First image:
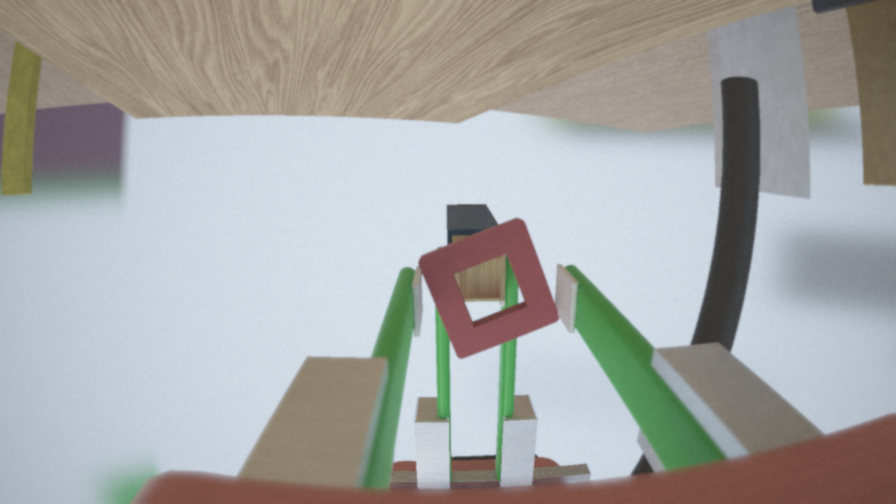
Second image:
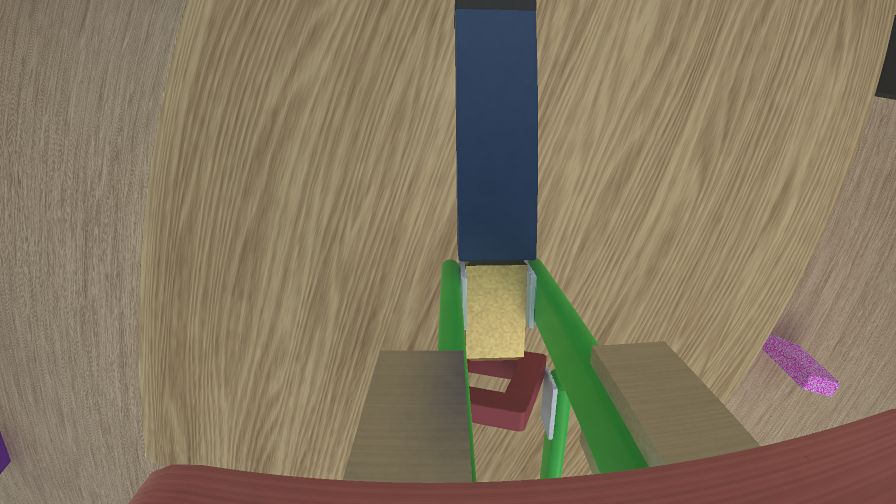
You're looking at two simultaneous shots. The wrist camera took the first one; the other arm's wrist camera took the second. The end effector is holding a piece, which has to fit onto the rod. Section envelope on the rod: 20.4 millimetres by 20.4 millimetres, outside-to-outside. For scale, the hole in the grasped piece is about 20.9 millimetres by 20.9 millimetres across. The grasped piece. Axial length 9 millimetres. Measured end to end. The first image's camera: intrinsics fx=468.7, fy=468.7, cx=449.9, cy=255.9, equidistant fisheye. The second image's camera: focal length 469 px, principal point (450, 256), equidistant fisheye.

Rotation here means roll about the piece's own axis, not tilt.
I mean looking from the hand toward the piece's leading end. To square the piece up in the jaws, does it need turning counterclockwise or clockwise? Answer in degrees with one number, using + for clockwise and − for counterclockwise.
+21
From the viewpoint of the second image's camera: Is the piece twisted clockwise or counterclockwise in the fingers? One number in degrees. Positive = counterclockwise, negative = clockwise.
-21
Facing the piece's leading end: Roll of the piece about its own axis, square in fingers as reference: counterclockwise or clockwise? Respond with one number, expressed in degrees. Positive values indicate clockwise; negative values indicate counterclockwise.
+21
